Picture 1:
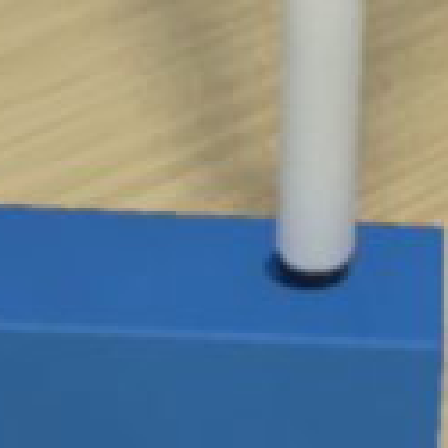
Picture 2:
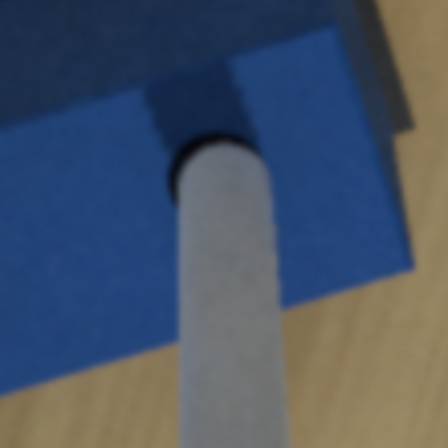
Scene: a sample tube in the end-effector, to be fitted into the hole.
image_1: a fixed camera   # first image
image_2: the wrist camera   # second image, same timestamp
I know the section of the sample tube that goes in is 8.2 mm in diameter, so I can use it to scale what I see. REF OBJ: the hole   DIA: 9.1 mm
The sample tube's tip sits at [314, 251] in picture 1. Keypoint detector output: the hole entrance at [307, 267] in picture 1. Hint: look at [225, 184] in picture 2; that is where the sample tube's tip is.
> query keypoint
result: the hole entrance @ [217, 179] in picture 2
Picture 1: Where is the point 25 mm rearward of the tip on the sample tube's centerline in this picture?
[321, 45]
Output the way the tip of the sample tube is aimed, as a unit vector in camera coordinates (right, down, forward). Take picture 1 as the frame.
[-0.07, 0.79, 0.61]
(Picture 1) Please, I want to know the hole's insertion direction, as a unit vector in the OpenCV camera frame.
[-0.07, 0.83, 0.56]
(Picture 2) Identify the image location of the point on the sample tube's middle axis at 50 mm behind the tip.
[234, 420]
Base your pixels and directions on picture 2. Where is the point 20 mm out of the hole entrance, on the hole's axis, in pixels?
[216, 251]
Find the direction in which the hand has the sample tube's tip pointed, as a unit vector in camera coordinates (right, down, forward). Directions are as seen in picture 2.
[-0.03, -0.43, 0.90]
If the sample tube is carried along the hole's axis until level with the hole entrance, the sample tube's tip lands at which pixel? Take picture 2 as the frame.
[225, 177]
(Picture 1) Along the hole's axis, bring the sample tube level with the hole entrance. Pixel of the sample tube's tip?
[314, 268]
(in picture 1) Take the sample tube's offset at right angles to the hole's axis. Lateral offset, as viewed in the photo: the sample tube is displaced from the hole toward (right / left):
Right
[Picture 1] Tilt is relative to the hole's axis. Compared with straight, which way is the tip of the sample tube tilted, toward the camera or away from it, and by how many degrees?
Away from the camera, 3°
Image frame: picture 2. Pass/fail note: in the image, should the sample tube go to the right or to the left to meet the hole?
To the left
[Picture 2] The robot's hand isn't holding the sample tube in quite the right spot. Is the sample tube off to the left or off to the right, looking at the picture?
It's off to the right.
